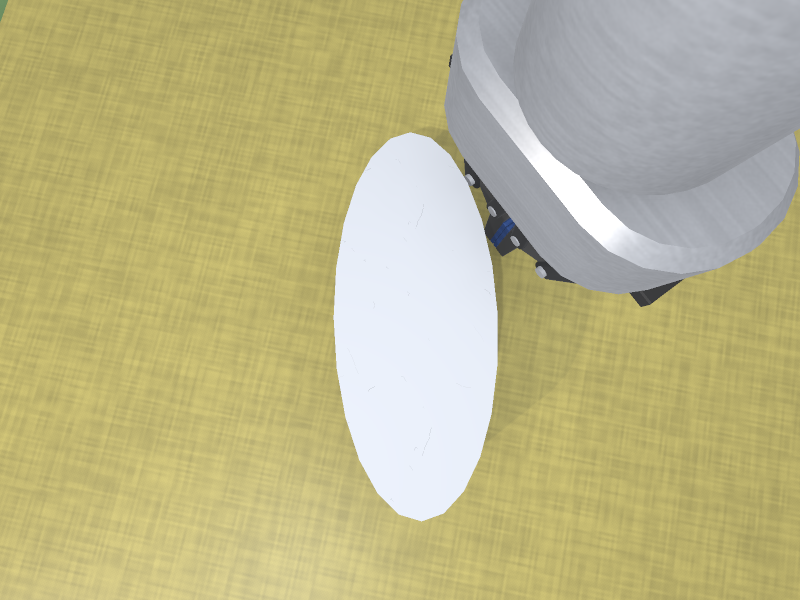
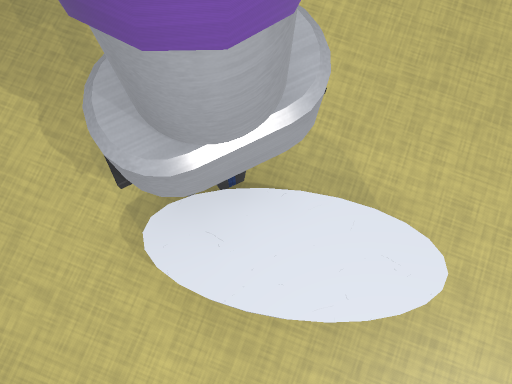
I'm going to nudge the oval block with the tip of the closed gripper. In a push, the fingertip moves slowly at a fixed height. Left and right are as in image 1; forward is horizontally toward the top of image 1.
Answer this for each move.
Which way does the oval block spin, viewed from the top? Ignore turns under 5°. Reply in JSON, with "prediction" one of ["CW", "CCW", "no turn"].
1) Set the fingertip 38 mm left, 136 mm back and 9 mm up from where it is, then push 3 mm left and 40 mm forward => {"prediction": "no turn"}
